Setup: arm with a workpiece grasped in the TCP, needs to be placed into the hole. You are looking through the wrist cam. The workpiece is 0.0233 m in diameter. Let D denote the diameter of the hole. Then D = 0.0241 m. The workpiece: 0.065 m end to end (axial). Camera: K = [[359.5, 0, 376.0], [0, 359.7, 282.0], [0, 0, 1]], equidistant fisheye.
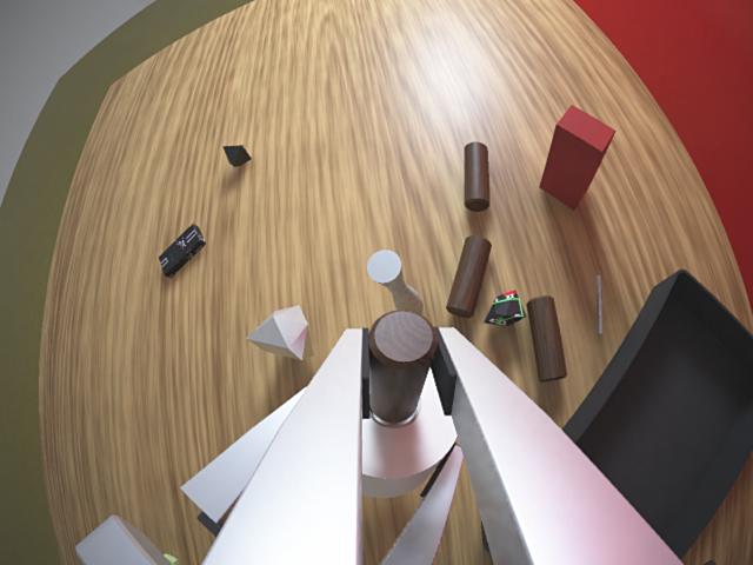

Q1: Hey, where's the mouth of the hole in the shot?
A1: [393, 402]
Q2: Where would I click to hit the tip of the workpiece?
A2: [393, 401]
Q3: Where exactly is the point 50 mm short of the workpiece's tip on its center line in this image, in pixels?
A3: [400, 356]
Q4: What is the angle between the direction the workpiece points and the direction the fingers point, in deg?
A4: 58°
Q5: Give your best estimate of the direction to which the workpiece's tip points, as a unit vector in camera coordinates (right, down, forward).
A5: [-0.01, 0.62, 0.78]
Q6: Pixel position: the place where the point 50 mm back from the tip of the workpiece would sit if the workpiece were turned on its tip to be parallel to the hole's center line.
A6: [403, 347]
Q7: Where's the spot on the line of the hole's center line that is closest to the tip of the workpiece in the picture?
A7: [393, 401]
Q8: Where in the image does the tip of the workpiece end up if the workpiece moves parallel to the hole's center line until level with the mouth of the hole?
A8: [393, 402]
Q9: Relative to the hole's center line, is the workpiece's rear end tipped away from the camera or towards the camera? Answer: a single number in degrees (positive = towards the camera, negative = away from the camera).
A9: 5
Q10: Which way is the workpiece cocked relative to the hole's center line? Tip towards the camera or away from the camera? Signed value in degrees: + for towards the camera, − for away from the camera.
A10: -5
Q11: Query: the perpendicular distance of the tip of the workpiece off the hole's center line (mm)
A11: 0.2 mm
